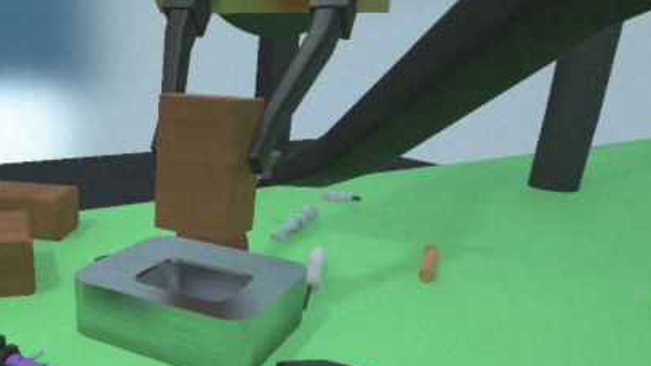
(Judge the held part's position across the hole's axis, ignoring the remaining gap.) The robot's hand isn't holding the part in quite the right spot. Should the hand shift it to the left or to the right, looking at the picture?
It should shift it to the left.
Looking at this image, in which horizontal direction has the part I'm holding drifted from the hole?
To the right.
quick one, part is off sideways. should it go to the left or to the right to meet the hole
to the left
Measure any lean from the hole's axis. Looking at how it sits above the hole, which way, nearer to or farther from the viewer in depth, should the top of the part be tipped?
Toward the viewer
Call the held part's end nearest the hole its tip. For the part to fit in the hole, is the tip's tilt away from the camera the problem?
No
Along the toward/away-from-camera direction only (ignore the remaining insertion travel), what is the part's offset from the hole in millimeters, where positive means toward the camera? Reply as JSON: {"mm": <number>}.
{"mm": -20.4}
